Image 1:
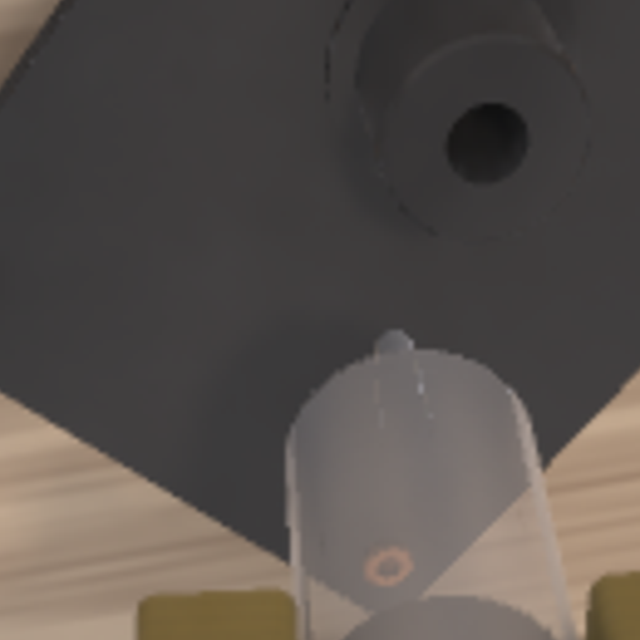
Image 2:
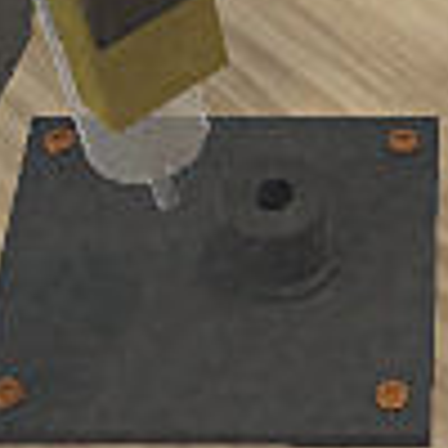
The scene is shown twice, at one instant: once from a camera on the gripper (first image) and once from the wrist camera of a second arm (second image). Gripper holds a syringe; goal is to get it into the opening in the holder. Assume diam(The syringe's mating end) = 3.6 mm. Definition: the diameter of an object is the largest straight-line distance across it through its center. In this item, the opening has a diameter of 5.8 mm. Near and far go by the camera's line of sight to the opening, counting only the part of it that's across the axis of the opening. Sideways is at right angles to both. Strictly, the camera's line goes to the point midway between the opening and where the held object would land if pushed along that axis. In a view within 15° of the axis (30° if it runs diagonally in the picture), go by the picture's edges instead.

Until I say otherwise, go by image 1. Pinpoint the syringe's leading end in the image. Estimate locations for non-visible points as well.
(394, 348)
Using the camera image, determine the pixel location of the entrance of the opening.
(487, 144)
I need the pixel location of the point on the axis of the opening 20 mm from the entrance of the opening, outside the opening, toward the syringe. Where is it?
(550, 282)
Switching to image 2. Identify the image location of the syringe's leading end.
(167, 201)
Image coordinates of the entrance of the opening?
(274, 194)
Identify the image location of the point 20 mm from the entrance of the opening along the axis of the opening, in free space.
(262, 106)
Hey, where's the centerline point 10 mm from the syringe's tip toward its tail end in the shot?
(152, 155)
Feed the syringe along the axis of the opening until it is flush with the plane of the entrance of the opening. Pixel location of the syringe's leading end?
(169, 214)
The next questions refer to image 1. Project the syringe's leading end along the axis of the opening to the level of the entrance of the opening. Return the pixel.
(387, 327)
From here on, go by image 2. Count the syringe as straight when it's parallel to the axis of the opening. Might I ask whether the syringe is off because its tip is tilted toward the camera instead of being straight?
Yes
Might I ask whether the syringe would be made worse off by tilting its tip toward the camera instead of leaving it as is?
Yes
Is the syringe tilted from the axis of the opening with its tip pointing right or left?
right
